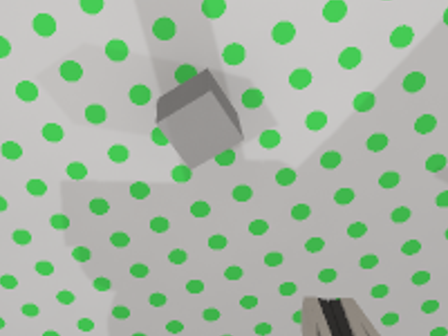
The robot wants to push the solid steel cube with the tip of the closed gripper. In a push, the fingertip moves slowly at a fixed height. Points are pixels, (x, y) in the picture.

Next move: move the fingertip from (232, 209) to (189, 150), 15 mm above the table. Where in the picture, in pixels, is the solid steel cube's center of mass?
(199, 118)

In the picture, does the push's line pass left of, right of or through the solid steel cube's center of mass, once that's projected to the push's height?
Left of it

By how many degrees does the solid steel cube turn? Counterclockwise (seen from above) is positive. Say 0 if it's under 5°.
-21
